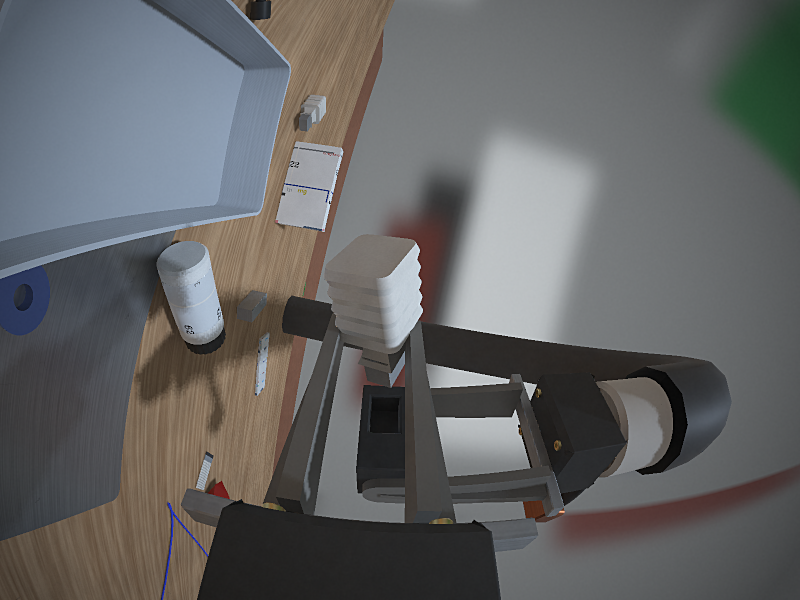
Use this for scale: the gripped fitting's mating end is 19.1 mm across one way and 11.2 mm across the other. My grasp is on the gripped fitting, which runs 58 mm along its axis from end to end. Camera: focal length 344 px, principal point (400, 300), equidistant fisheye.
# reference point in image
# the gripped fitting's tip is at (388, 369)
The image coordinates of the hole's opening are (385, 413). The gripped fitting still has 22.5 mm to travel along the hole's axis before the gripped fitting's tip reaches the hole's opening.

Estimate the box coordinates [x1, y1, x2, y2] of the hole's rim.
[369, 395, 400, 432]

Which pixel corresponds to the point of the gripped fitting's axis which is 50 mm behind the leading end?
(374, 273)

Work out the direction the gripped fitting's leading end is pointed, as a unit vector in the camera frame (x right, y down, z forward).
[0.08, 0.81, 0.59]

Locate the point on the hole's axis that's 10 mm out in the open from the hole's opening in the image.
(386, 399)

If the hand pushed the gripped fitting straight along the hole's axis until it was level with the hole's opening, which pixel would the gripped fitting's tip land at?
(386, 402)

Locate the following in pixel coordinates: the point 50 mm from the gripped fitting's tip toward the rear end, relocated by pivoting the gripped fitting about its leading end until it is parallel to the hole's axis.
(395, 269)

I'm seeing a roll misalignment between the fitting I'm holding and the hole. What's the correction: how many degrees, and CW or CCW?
24° CCW

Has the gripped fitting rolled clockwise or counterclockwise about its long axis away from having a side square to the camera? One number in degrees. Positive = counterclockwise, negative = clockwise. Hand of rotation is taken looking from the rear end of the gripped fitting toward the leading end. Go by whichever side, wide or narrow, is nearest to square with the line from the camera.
-31

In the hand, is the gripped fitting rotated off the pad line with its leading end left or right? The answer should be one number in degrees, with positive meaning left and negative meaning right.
-10

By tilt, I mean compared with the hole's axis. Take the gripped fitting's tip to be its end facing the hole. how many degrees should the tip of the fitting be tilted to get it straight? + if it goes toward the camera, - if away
+4°

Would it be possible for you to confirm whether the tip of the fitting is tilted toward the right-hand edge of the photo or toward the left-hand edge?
It is tilted toward the right-hand edge.

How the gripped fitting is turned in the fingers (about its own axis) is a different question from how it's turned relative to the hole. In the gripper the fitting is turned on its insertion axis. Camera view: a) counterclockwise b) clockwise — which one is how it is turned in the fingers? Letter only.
b

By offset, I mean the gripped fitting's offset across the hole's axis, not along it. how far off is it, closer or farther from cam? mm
farther, 6.7 mm

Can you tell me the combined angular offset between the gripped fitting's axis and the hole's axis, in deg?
9 degrees
